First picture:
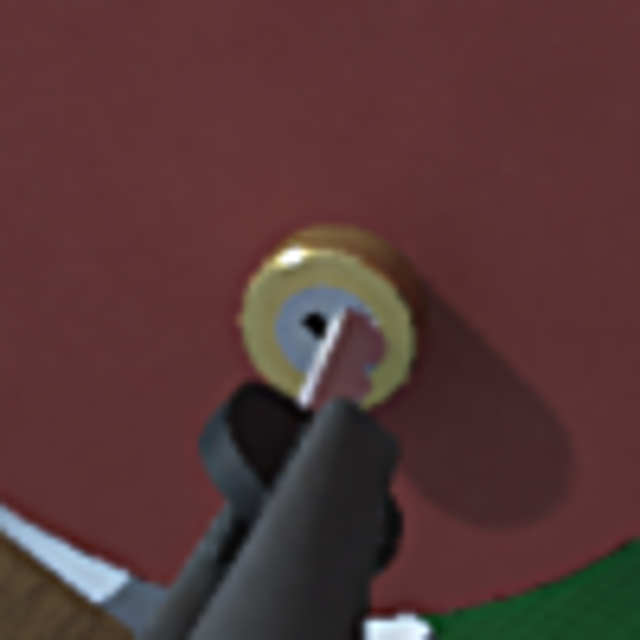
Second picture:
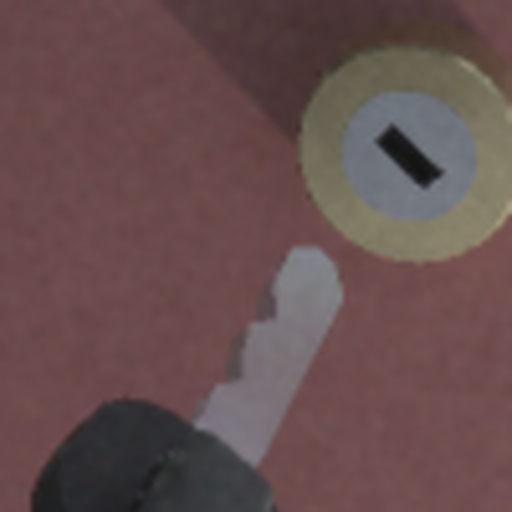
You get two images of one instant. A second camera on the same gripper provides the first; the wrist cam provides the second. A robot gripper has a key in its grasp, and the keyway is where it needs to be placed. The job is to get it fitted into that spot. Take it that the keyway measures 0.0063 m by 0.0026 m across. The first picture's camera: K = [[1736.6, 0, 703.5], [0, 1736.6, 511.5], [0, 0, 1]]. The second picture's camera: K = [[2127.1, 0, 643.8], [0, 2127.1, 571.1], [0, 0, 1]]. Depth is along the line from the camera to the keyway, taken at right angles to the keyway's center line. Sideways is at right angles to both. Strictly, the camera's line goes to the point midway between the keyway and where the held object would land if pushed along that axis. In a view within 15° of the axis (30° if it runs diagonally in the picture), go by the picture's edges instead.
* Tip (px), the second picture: (317, 264)
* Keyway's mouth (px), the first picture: (328, 334)
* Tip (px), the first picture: (364, 324)
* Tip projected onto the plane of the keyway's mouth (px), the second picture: (337, 220)
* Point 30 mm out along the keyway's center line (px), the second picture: (358, 287)
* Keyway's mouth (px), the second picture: (409, 157)
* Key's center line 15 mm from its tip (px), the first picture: (345, 373)
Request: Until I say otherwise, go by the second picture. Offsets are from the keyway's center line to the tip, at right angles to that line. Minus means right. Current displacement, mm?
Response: 3.7 mm
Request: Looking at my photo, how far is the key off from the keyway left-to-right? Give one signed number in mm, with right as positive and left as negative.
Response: -3.7 mm
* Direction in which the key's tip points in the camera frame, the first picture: [-0.06, -0.43, 0.90]
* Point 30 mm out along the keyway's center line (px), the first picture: (262, 458)
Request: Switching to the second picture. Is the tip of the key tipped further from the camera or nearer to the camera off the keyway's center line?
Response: Nearer
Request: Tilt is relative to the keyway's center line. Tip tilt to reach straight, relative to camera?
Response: 7° away from the camera.
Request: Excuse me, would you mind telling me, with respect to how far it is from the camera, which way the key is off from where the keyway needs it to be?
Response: Too far from the camera
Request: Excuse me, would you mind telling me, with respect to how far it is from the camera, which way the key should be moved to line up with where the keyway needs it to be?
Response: Nearer the camera
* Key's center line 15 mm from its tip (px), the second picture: (271, 349)
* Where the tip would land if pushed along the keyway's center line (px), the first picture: (383, 286)
